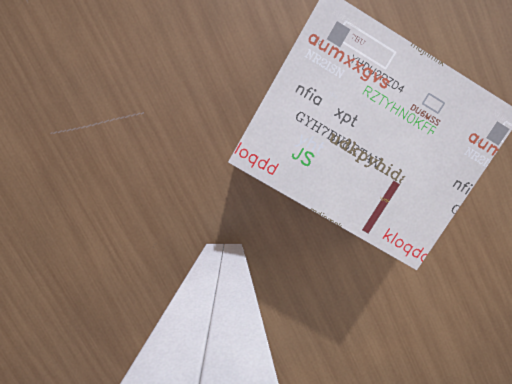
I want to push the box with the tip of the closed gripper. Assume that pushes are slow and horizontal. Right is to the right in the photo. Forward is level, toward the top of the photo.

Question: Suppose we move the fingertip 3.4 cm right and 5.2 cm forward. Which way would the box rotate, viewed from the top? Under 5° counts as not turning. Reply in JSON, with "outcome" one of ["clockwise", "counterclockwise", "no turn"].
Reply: {"outcome": "clockwise"}

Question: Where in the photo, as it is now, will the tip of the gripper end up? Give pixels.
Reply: (314, 115)

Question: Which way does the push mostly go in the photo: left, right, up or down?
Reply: up

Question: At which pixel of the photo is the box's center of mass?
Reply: (353, 138)

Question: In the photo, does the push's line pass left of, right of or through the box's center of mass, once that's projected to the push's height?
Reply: Left of it

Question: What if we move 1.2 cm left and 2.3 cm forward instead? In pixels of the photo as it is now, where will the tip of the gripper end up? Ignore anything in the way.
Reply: (193, 192)
